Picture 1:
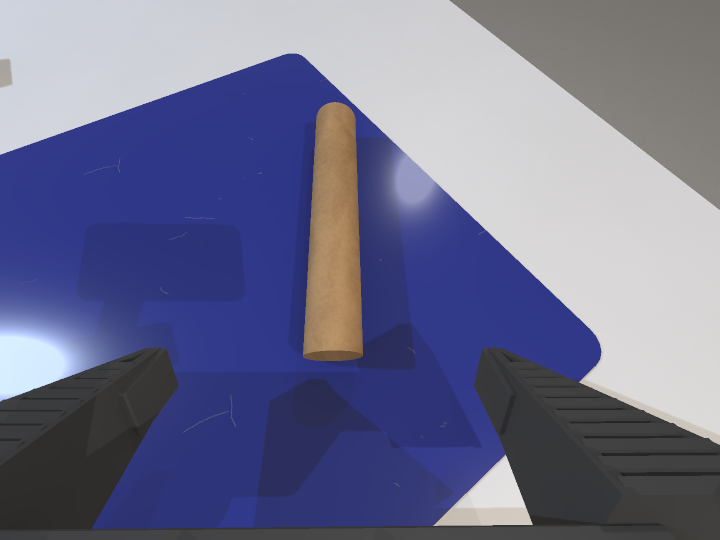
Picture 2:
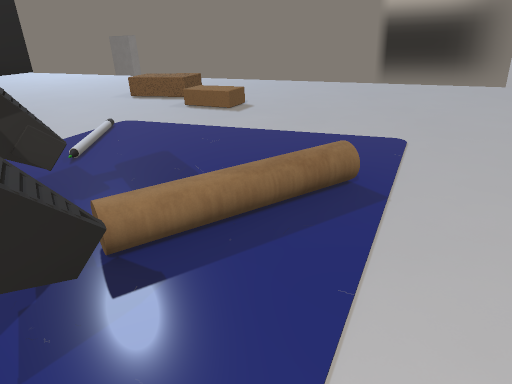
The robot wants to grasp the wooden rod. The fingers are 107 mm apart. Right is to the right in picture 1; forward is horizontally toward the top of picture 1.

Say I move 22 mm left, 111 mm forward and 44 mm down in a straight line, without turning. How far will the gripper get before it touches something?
About 75 mm
